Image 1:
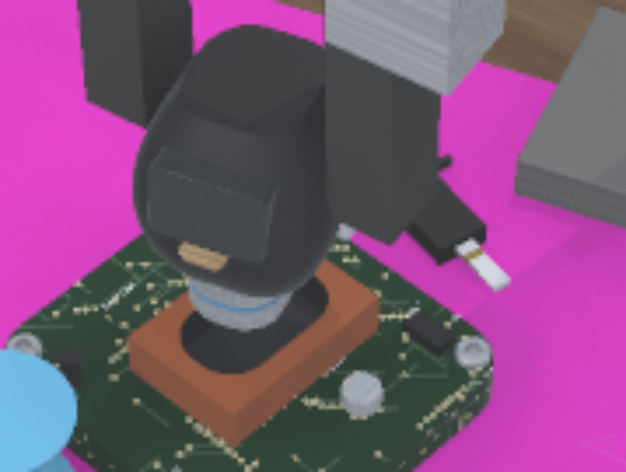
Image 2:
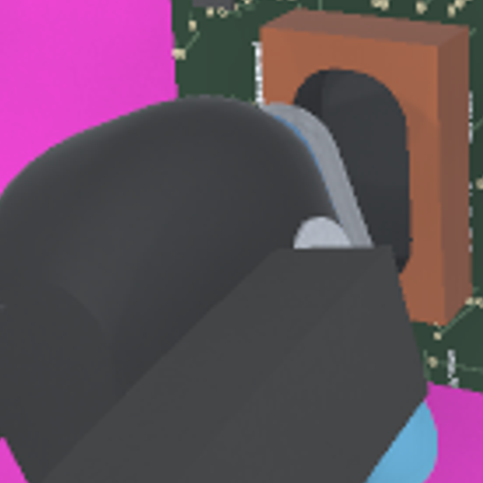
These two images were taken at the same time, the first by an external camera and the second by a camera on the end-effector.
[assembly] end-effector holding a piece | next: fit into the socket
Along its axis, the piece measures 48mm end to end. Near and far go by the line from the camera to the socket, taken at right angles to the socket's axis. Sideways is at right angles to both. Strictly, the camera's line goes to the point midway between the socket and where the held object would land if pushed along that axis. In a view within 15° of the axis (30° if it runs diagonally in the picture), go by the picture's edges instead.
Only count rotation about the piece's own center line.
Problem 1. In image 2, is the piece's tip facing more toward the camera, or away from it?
Away

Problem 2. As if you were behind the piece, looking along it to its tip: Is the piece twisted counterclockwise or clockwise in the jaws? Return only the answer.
Counterclockwise
